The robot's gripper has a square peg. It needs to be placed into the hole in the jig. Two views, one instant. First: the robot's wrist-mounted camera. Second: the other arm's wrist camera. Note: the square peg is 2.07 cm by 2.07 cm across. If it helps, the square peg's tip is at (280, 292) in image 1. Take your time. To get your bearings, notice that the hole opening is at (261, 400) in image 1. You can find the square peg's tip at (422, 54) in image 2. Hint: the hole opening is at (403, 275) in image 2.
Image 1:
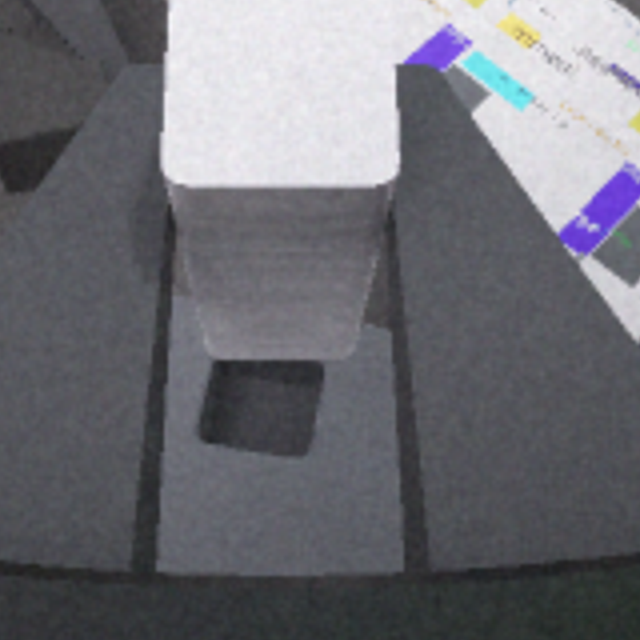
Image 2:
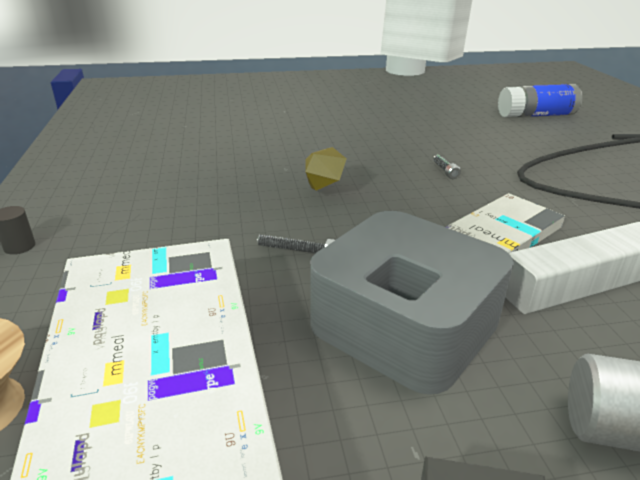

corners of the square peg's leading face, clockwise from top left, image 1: (208, 225), (352, 225), (355, 359), (205, 359)
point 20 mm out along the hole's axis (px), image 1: (260, 373)
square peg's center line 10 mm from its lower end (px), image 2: (427, 19)
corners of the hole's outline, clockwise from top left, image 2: (363, 277), (394, 253), (442, 273), (413, 301)
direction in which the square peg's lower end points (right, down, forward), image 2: [-0.06, 0.89, 0.46]
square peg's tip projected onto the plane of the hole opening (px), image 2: (399, 267)
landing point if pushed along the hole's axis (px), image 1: (279, 421)
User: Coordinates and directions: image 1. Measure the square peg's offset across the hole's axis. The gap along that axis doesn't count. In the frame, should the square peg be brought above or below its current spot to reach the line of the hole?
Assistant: Above
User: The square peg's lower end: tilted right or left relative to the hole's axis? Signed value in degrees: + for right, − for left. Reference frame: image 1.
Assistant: 0
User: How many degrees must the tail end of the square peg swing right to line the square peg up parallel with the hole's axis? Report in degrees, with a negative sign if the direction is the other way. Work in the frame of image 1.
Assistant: 0
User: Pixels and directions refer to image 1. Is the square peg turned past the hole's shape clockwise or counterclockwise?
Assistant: counterclockwise
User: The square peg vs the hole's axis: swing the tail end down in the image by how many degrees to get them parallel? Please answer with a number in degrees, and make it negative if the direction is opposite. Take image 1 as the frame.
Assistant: -5
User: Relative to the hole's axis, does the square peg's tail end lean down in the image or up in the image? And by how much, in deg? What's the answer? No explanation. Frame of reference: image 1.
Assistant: down, 5°
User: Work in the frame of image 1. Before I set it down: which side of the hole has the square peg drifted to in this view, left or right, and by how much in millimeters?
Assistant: Right, 3.4 millimeters
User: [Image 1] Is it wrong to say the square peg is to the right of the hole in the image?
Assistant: No
